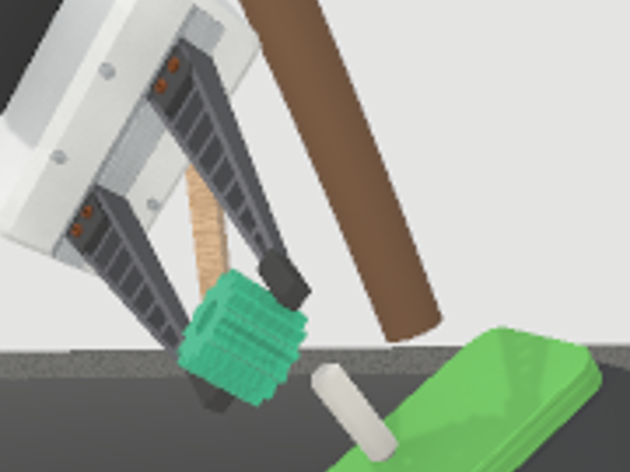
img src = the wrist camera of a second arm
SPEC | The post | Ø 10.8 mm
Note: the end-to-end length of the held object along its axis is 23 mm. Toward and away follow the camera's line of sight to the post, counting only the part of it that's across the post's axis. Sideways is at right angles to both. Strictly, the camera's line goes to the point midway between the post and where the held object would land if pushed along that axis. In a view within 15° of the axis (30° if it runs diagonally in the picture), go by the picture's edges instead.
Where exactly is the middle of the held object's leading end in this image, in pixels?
(277, 359)

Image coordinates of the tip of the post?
(321, 370)

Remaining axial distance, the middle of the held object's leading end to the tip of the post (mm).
12.1 mm

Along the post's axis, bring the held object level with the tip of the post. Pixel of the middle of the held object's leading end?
(302, 390)

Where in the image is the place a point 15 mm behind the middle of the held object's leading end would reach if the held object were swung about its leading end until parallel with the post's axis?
(243, 318)

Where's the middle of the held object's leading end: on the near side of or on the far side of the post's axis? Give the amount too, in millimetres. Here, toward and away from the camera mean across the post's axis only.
Hard to tell from this view: somewhere between 6.0 mm to the near side and 7.0 mm to the far side. A closer look or another angle would help.

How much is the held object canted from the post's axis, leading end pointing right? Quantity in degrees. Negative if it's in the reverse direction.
+20

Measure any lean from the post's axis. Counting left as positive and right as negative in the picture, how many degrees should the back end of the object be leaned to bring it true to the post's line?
-20°
